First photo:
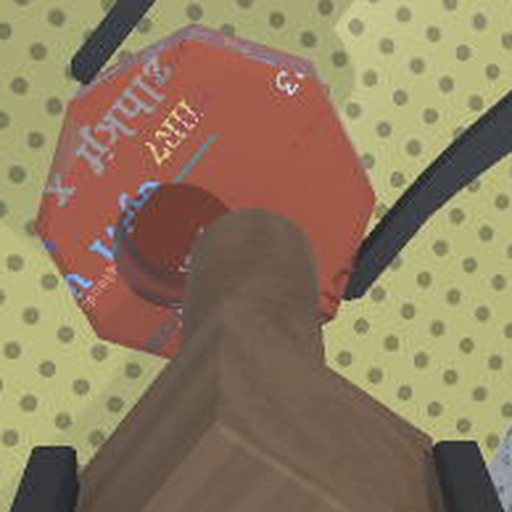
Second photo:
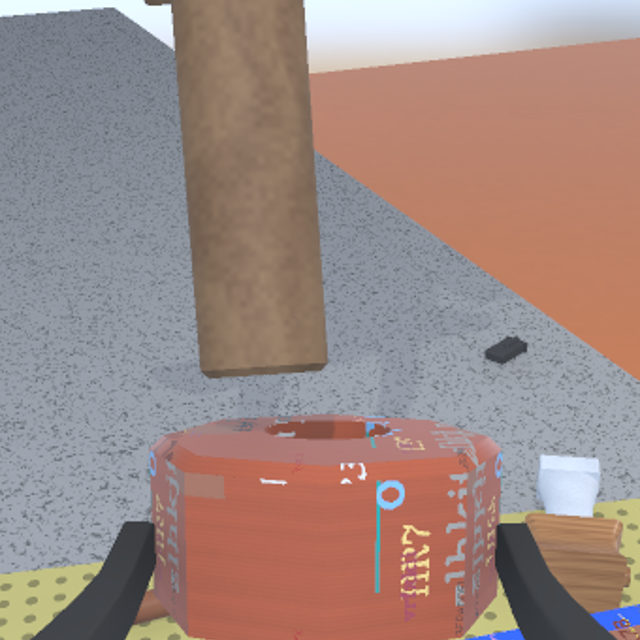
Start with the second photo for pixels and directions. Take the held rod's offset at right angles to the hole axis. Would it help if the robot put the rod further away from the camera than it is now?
Yes
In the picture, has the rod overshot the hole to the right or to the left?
It has overshot to the left.
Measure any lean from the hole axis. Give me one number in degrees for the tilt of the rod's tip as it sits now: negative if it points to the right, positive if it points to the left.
-4°
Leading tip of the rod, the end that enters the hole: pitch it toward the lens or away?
Away
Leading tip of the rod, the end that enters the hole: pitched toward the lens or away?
Toward the lens
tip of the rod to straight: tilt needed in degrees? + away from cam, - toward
+6°
